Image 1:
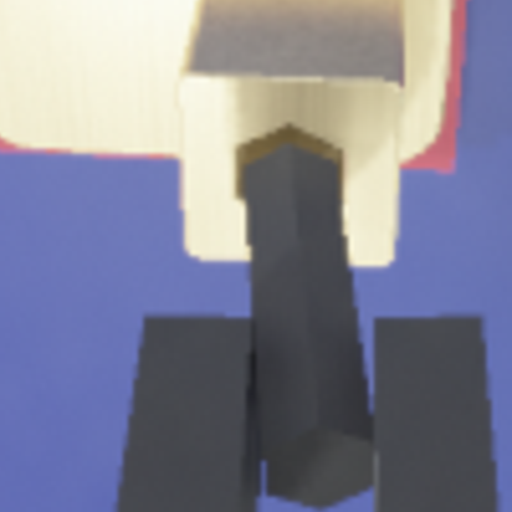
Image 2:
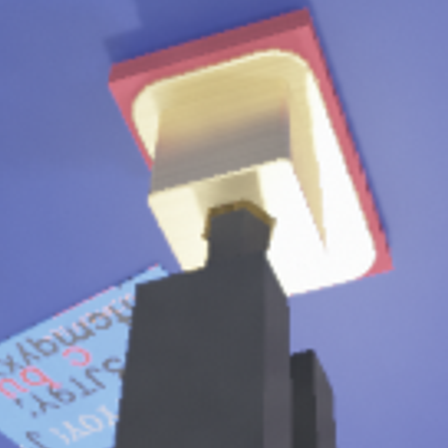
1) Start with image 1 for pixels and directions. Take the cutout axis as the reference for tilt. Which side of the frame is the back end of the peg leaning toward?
Right
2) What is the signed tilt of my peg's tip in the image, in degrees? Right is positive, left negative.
-8°
